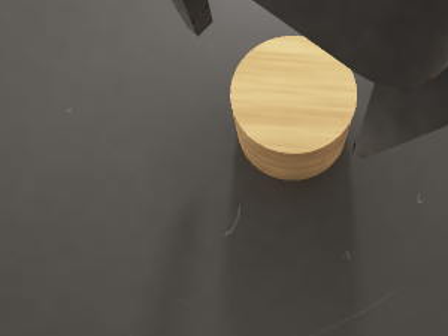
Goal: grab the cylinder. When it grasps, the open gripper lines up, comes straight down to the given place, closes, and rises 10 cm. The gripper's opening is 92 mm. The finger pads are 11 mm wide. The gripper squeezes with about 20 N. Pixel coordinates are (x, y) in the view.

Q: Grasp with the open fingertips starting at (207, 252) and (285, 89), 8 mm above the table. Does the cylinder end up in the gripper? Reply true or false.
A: false
